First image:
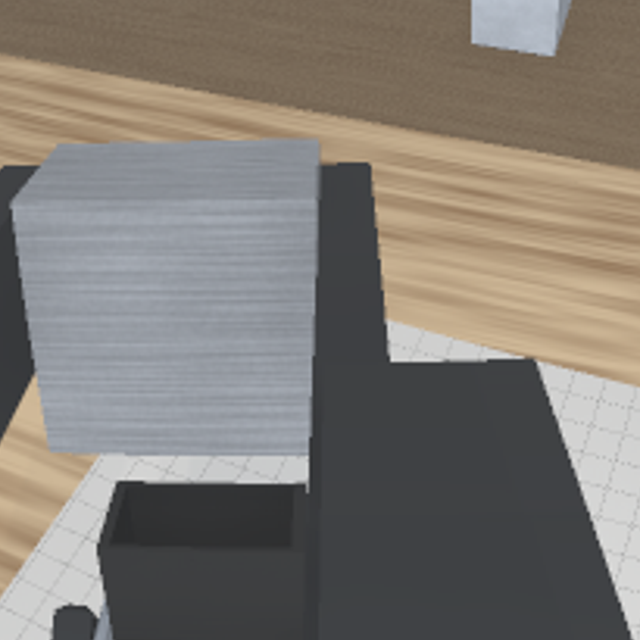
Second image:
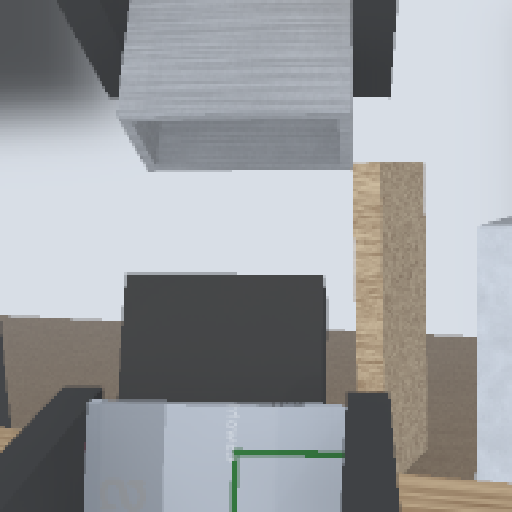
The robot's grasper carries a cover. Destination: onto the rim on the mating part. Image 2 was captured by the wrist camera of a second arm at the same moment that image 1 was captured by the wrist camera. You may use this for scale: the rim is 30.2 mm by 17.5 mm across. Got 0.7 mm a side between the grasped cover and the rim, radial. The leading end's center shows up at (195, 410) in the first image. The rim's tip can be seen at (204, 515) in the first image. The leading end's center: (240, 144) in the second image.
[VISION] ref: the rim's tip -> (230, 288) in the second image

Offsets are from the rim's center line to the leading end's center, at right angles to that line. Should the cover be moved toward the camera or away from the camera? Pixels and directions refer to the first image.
away from the camera
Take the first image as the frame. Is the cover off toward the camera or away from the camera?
toward the camera
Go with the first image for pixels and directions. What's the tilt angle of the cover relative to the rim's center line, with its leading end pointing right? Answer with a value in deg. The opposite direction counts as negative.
0
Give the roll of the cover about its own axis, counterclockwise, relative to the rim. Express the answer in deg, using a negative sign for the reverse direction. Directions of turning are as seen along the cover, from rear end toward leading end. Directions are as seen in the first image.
0
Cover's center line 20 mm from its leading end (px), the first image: (182, 278)
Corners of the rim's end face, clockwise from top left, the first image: (116, 480), (306, 483), (303, 552), (95, 548)
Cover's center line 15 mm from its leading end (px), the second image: (245, 62)
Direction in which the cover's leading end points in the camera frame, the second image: [0.00, 0.98, -0.20]
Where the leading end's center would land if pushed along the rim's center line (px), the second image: (233, 279)
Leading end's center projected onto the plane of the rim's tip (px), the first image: (208, 538)
